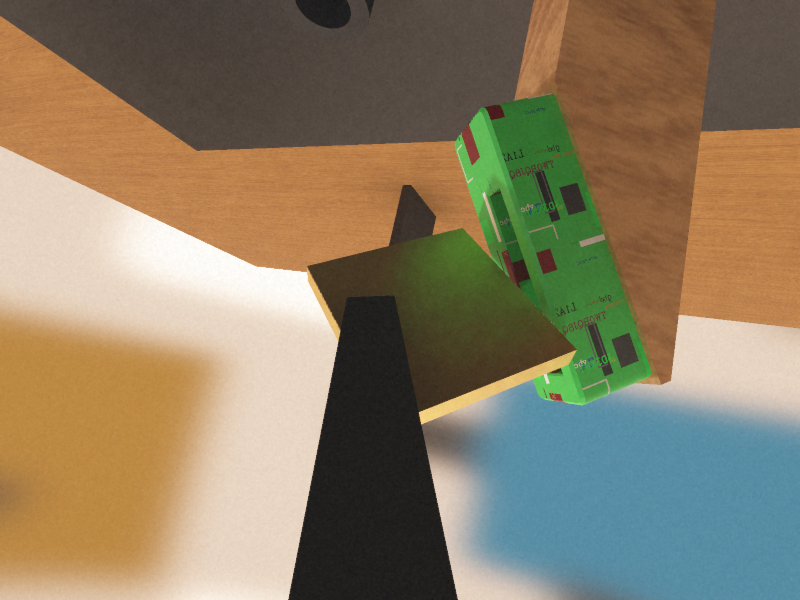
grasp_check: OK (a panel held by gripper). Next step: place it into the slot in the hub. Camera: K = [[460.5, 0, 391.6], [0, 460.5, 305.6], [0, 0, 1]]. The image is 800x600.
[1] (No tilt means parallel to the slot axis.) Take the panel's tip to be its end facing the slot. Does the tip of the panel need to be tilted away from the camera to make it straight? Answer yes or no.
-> no
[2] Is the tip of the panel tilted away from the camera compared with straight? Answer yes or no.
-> yes
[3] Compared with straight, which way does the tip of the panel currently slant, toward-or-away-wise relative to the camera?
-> Away from the camera
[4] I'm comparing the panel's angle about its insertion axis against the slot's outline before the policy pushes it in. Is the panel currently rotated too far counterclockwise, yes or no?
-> Yes.
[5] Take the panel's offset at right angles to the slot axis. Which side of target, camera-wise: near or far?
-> Far.
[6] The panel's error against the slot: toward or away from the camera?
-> Away
